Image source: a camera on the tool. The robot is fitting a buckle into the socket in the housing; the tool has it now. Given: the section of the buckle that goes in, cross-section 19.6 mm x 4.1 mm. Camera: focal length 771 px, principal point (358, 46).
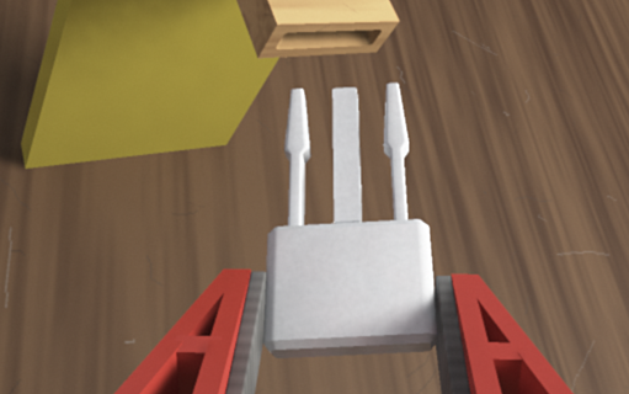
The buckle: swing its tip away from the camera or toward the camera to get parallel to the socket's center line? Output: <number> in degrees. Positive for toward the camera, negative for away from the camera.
7
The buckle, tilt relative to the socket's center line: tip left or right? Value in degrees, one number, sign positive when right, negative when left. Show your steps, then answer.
Tip at (345, 92)
30 mm back along its center line: (349, 272)
If it were straight, that would be at (417, 261)
The difference has a component of 65.6 px left
At about 6.88 px/mm, that's 65.6 / 6.88 = 9.5 mm
Its rear end leans asin(9.5 / 30) = 18° that way, so its tip points right
=> 18
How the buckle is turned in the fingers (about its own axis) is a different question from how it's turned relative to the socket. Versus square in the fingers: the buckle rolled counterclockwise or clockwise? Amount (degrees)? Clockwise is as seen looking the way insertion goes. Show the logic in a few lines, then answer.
Across its tip, its midline runs from (292, 95) to (398, 89)
Square in the fingers, that would run from (292, 93) to (398, 91)
So it's rolled about 5° counterclockwise
=> 5 degrees counterclockwise
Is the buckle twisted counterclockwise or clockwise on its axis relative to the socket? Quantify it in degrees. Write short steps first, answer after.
Across its tip, its midline runs from (292, 95) to (398, 89)
Matched to the socket, that would run from (296, 81) to (392, 103)
So it's rolled about 30° counterclockwise
=> 30 degrees counterclockwise
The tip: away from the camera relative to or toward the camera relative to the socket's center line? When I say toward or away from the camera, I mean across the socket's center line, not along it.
Toward
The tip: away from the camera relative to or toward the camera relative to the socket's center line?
Toward
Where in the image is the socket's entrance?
(330, 39)
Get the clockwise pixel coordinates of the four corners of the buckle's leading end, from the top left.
(290, 89), (398, 82), (398, 95), (294, 101)
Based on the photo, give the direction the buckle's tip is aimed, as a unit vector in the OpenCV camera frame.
[-0.03, -0.83, 0.56]
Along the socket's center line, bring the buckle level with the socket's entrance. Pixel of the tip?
(321, 35)
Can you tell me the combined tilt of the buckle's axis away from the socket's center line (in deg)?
20
